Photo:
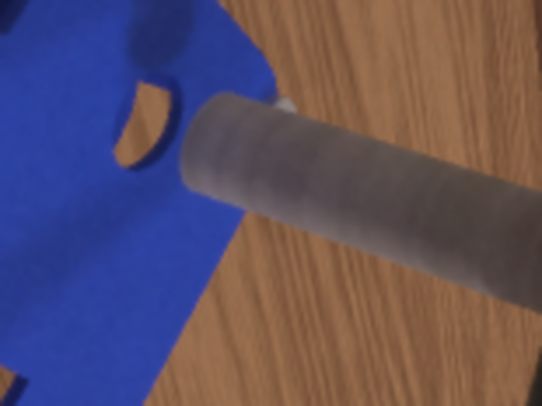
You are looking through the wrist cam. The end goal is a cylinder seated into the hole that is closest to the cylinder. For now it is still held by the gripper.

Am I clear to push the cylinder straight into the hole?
Yes. It's lined up and straight, so slide it straight in.
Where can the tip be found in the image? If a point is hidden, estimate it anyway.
(214, 142)
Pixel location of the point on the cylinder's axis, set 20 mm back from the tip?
(375, 196)
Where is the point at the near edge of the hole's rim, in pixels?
(117, 110)
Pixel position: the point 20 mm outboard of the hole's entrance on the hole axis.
(303, 171)
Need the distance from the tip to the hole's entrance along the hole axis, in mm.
9
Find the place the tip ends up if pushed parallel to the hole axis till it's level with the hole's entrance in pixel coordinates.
(148, 120)
